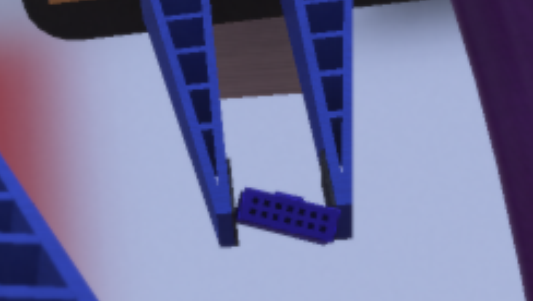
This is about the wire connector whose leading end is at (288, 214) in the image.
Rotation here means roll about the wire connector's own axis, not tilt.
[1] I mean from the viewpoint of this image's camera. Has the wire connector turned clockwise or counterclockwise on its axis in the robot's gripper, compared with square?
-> Clockwise
